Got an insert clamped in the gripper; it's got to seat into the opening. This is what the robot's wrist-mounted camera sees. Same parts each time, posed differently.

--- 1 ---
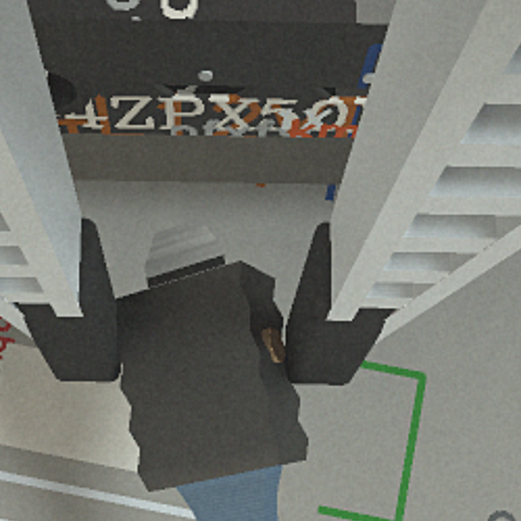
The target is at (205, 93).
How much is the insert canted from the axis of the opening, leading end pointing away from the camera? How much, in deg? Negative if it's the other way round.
-8.2
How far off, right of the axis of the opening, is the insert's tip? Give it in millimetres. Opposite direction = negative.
-3.9
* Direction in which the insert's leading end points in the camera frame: [-0.20, -0.98, 0.01]

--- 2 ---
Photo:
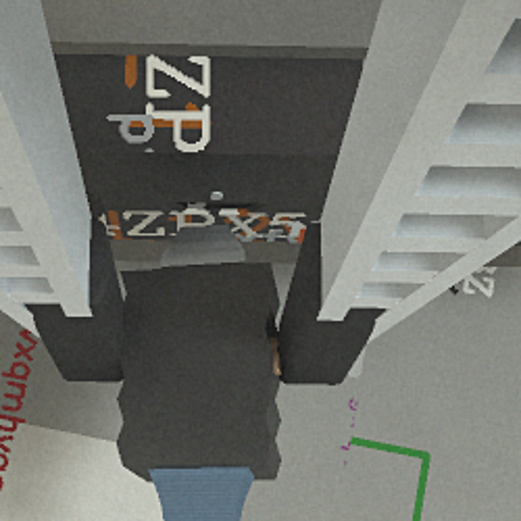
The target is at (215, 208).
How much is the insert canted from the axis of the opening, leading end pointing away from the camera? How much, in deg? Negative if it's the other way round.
0.0
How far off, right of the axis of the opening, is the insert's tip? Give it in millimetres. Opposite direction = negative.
-1.8
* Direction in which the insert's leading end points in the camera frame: [0.01, -0.99, 0.15]

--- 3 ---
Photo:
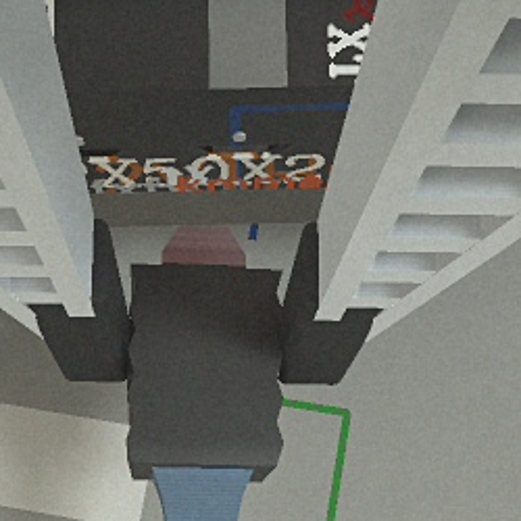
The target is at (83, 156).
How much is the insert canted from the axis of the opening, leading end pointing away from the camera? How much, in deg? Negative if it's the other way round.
-0.3
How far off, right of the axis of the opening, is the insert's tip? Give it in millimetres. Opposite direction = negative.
19.3
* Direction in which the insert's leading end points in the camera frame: [0.01, -0.99, 0.15]

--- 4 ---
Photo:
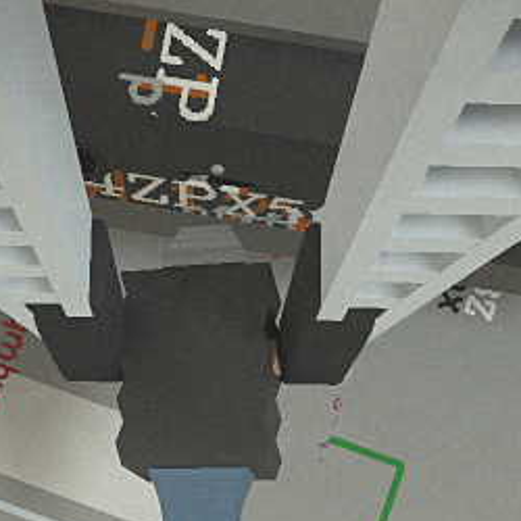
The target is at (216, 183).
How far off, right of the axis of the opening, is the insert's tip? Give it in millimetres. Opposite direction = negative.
-0.6
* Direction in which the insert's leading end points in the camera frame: [0.01, -0.99, 0.15]

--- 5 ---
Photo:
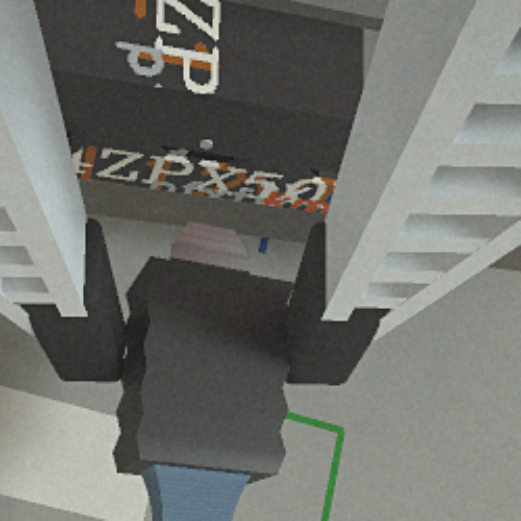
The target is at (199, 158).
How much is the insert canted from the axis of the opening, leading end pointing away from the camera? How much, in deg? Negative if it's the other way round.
-0.6
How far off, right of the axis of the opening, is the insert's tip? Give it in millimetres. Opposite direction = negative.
2.3
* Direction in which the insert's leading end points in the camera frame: [0.06, -0.99, 0.14]

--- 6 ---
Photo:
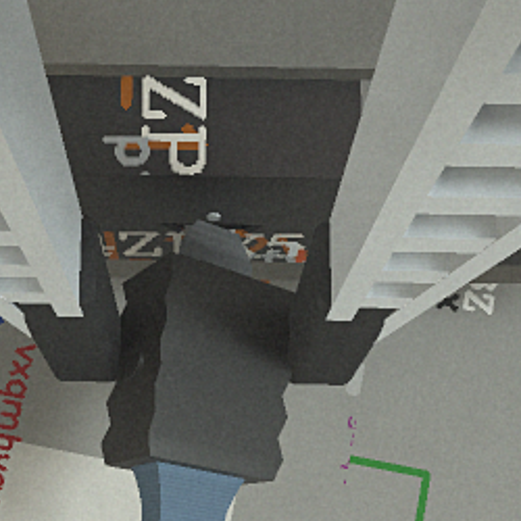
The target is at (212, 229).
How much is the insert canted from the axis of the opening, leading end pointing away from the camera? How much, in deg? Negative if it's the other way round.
-1.0
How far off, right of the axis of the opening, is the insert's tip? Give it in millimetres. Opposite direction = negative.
0.6
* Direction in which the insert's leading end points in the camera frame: [0.11, -0.98, 0.14]

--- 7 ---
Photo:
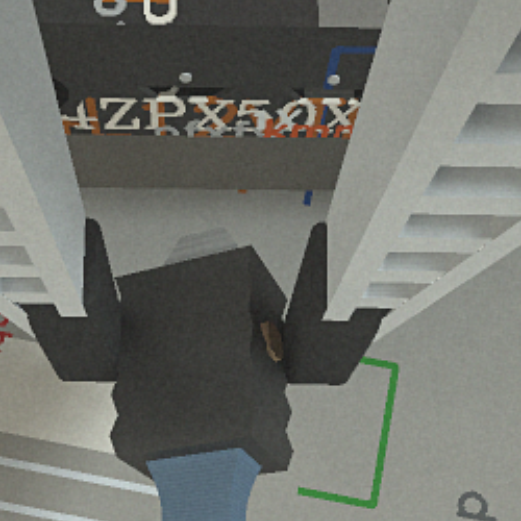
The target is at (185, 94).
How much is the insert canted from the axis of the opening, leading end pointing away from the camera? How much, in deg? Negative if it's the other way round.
6.5
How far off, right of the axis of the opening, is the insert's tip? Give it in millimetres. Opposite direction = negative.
3.1
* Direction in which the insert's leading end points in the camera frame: [0.00, -0.95, 0.31]

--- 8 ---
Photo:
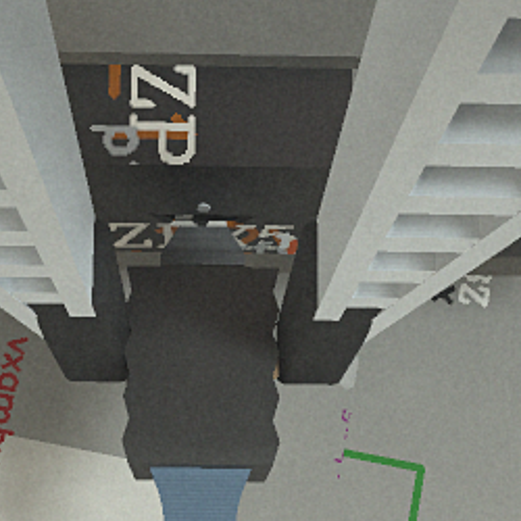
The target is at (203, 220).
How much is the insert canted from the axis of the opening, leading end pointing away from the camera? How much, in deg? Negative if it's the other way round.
0.0
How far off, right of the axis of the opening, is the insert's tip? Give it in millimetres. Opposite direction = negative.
0.0
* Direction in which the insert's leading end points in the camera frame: [0.01, -0.99, 0.15]
